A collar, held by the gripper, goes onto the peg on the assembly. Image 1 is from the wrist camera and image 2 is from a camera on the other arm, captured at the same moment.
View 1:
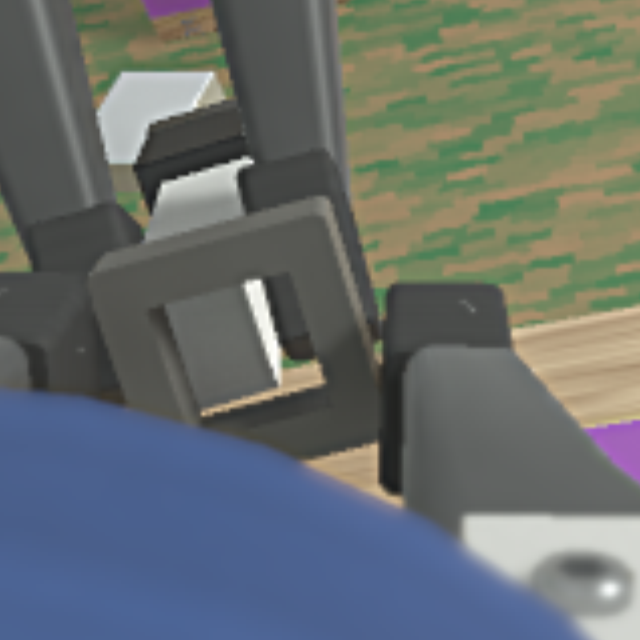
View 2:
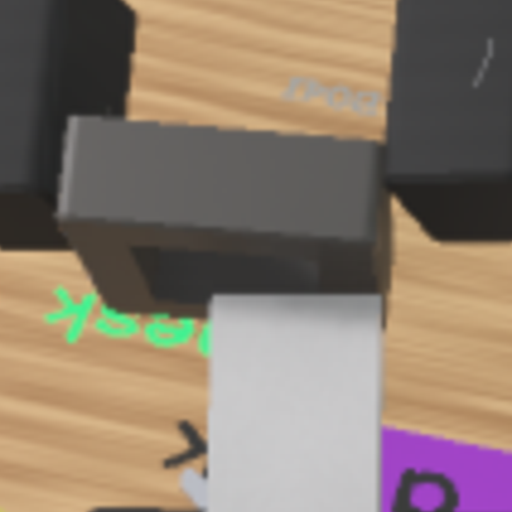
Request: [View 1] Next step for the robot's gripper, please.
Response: Tilt the collar's rear end 4° right, pivoting on its leading end. Move the collar 4.2 mm left and 2.6 mm farther from the camera. Then slide it straight on.
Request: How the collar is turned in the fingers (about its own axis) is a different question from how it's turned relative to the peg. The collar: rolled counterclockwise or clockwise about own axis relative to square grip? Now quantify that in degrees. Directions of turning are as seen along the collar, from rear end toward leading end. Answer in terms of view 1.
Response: 17° counterclockwise
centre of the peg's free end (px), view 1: (199, 349)
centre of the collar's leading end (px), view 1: (247, 334)
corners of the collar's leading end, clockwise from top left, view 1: (97, 255), (327, 192), (393, 411), (172, 469)
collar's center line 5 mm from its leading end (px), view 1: (242, 350)
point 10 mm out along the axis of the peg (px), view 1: (194, 381)
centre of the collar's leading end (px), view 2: (231, 281)
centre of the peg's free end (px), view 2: (300, 318)
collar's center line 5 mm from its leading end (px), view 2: (238, 215)
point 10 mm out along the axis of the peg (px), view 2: (302, 185)
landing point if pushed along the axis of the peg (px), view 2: (231, 315)
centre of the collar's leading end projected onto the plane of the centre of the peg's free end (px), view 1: (248, 327)
